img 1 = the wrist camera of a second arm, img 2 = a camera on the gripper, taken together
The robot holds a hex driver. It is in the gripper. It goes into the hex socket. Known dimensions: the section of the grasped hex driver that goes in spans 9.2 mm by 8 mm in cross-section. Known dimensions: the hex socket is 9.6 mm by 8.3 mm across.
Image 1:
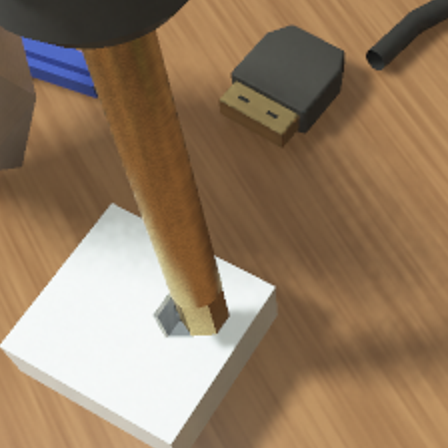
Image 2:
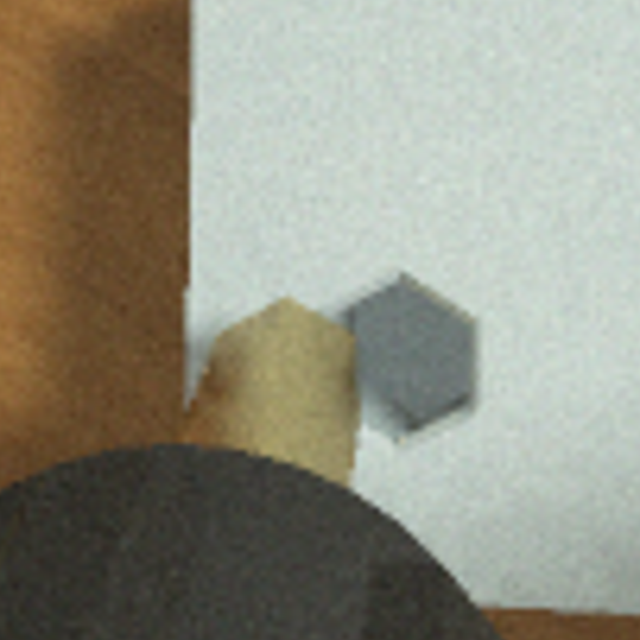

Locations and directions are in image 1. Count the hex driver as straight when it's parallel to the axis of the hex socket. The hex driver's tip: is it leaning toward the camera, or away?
toward
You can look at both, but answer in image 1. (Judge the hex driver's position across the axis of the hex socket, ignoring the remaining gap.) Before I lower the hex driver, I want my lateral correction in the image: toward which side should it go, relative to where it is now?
The left.
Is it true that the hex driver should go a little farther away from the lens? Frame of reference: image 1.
Yes
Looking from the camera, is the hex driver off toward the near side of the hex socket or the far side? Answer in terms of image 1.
Near side
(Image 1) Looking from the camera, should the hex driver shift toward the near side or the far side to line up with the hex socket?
Far side
